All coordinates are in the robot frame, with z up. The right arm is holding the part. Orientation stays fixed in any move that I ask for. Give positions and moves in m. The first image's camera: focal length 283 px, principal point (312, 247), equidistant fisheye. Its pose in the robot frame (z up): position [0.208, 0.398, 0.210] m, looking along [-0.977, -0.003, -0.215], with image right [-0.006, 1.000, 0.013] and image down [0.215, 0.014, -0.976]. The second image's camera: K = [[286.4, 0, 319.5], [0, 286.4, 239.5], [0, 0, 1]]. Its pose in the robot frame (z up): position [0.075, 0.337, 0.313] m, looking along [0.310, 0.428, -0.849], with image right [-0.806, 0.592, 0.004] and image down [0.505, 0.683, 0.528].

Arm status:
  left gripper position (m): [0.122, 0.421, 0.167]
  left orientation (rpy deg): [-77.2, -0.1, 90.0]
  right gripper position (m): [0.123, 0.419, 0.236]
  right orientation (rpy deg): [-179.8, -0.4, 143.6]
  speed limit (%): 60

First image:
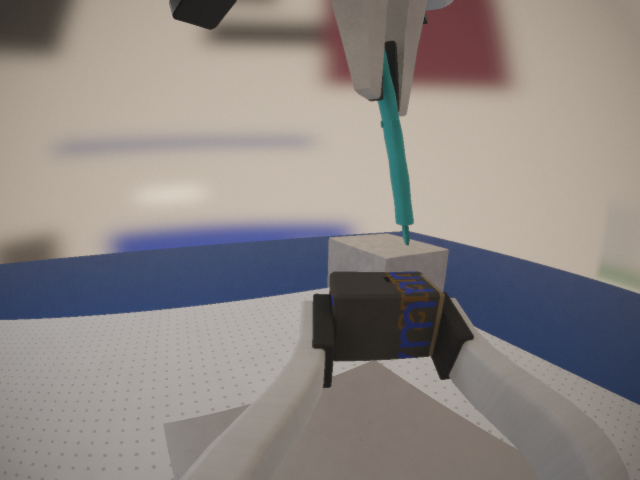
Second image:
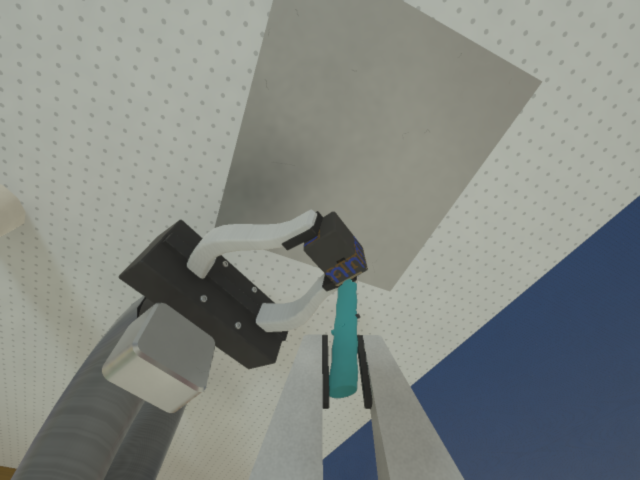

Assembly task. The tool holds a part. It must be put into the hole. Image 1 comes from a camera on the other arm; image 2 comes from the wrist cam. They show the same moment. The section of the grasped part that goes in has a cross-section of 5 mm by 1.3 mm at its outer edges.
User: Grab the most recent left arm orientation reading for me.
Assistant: [-77.2, -0.1, 90.0]
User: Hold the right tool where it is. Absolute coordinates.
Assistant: [0.123, 0.419, 0.236]
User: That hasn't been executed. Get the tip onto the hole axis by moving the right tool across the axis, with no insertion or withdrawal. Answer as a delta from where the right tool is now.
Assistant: [0.000, -0.006, 0.000]
